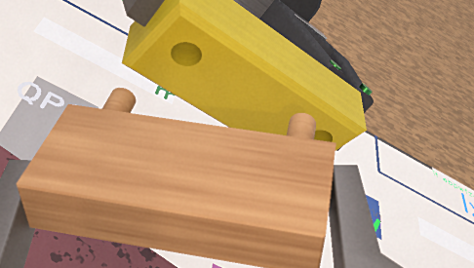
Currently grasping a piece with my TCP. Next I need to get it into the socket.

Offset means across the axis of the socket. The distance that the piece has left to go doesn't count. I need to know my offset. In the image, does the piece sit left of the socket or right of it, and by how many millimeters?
Left of it, 10.7 mm
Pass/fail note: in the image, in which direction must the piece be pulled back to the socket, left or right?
Right
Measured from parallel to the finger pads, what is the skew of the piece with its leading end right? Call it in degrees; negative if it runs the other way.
9.7
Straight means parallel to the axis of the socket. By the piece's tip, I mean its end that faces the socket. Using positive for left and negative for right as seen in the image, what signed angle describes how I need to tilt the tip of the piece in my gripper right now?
9.9°
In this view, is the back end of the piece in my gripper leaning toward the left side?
Yes
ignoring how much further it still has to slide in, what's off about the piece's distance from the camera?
it's too close
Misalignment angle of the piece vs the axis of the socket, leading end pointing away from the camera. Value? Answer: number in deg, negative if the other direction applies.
5.9
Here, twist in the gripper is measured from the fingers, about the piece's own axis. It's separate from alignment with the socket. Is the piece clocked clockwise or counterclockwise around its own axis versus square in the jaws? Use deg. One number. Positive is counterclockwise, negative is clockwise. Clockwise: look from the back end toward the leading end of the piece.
-1.5
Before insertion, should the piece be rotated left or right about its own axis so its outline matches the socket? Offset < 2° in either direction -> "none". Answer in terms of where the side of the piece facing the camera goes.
right
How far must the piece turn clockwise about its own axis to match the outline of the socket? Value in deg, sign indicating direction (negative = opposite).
39.7
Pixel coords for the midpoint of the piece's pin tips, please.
(212, 108)
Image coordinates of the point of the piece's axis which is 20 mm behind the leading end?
(190, 166)
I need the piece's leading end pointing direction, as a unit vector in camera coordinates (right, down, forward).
[0.19, -0.64, 0.74]
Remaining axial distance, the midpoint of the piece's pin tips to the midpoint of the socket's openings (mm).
5.5 mm
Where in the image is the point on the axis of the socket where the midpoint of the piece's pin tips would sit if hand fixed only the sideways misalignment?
(257, 115)
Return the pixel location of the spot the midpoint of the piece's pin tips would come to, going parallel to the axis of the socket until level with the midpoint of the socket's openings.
(213, 92)
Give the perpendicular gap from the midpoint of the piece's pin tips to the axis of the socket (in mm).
10.9
